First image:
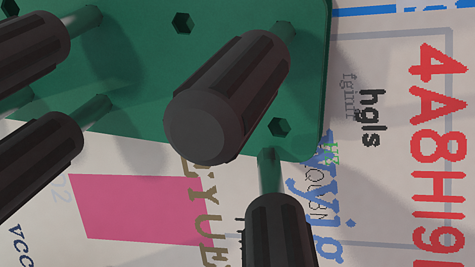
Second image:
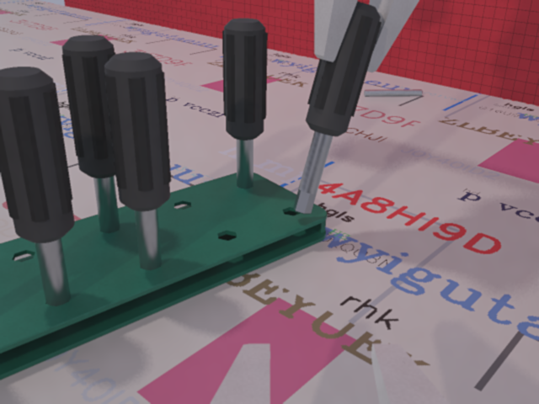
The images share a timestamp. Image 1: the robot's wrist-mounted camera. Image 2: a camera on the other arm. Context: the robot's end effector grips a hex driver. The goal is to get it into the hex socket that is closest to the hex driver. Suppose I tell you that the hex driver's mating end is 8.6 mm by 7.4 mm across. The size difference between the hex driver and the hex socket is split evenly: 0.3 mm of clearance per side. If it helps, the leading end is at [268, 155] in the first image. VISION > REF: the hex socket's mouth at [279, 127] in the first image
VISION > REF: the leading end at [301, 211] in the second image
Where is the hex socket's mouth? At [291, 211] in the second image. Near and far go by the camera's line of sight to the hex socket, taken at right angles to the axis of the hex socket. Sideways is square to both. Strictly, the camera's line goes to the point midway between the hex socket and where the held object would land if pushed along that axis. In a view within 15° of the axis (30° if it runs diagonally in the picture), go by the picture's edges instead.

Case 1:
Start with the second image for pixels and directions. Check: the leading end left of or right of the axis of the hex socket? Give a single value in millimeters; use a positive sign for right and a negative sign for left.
+4.7
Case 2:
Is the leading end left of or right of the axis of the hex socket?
Right
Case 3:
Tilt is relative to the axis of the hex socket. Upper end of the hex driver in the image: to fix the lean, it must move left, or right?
left
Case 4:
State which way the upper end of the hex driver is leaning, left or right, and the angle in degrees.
Right, 13 degrees
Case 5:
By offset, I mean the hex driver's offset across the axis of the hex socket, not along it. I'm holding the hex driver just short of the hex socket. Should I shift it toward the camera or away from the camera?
I should shift it away from the camera.
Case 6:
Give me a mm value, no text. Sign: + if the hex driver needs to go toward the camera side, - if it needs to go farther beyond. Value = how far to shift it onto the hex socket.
-9.2
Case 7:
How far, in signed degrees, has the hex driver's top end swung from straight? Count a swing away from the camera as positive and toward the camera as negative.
+12°
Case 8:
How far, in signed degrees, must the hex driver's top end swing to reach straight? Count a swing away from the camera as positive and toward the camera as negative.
-12°
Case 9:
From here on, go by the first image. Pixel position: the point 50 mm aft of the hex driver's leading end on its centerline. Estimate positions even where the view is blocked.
[276, 237]
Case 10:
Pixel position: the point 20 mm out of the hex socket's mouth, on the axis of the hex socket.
[265, 151]
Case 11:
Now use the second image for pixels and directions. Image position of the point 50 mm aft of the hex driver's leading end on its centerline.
[332, 103]
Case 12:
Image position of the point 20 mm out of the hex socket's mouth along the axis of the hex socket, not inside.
[293, 172]
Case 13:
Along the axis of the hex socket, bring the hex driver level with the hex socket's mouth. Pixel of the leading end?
[301, 221]
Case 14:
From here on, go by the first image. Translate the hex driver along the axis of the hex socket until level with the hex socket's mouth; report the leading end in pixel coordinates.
[271, 149]
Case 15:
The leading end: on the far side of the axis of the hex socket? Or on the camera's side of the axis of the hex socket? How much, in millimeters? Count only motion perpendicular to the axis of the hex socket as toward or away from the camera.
Far side, 10.2 mm
